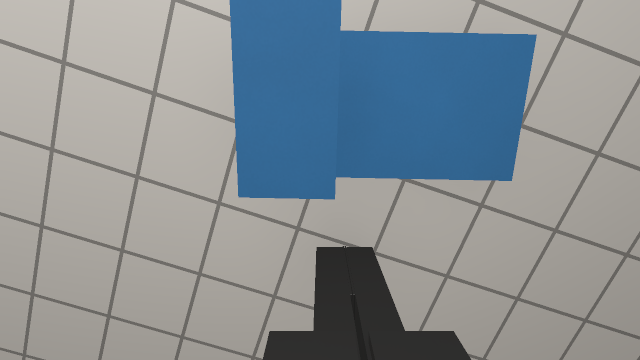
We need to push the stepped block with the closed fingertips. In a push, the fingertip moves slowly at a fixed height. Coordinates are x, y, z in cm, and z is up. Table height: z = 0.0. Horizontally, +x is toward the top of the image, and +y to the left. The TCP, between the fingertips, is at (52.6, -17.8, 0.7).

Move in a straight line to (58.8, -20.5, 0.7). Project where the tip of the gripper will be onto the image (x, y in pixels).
(413, 123)

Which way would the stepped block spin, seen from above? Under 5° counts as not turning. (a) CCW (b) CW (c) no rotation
a
